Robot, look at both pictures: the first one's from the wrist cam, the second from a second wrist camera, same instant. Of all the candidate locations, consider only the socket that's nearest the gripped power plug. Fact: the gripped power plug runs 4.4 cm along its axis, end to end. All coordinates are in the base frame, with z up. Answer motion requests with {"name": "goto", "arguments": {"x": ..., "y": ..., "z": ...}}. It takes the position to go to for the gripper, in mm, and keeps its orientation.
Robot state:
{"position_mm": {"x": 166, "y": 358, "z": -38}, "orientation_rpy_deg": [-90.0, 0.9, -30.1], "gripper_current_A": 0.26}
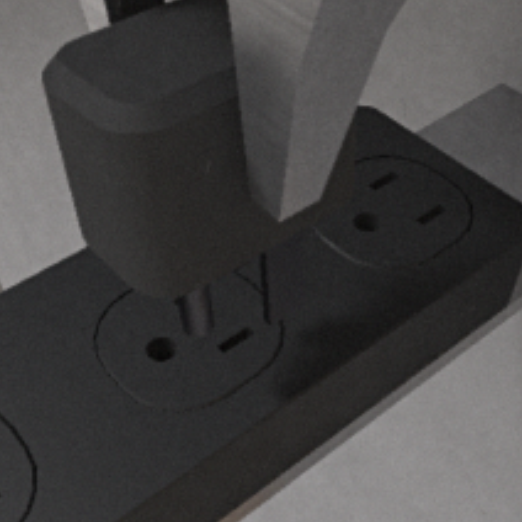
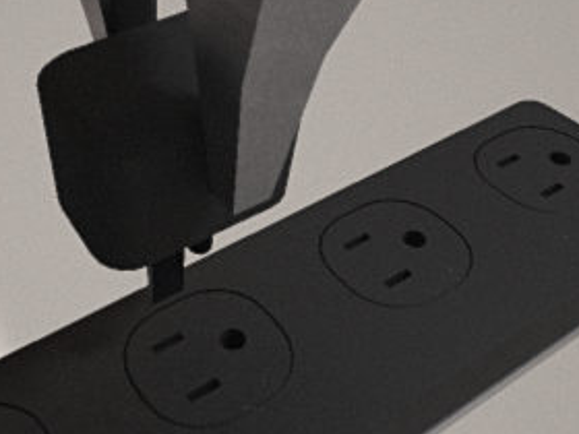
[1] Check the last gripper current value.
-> 0.26 A
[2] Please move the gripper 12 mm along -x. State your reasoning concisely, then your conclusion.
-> Now at {"x": 166, "y": 358, "z": -38}
Move by {"x": -12, "y": 0, "z": 0}
x: 166 - 12 = 154
y: 358 + 0 = 358
z: -38 + 0 = -38
So: {"name": "goto", "arguments": {"x": 154, "y": 358, "z": -38}}
